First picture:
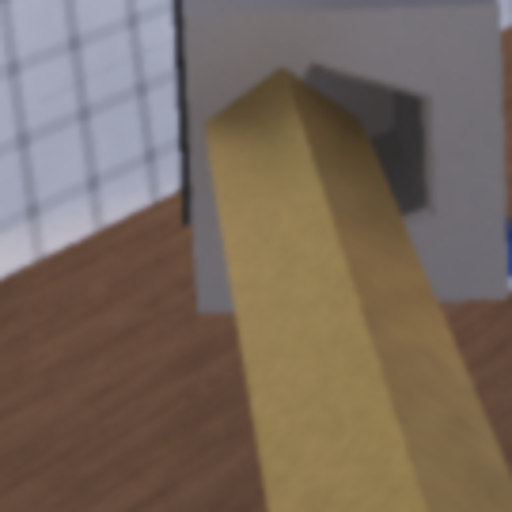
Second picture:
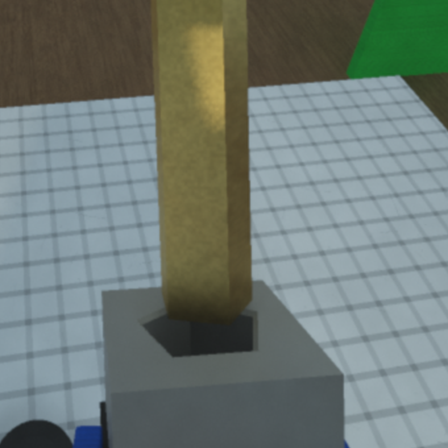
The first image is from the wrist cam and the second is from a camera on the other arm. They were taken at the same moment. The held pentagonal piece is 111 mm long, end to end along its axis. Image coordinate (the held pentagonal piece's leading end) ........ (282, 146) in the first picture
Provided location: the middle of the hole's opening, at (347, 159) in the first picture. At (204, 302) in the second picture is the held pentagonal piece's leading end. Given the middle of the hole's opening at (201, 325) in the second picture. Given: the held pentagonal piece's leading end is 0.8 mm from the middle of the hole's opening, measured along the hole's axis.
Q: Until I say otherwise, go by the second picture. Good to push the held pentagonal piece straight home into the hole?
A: No. Twist the held pentagonal piece 20° counterclockwise, as seen from its rear end. Move the held pentagonal piece 9 mm to the near side. Then push it straight in.
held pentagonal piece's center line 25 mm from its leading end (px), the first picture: (307, 235)
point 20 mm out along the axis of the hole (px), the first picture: (368, 228)
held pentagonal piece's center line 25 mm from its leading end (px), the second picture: (200, 194)
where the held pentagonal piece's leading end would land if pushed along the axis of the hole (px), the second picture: (204, 306)
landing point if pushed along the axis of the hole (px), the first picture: (281, 143)

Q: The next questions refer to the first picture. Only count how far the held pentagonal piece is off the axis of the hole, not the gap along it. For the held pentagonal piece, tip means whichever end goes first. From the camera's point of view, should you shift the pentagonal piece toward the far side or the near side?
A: The far side

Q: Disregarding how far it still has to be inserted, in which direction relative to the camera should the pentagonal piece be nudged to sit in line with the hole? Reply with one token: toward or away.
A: away

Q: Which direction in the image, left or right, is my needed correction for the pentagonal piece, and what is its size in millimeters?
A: Right, 8 mm
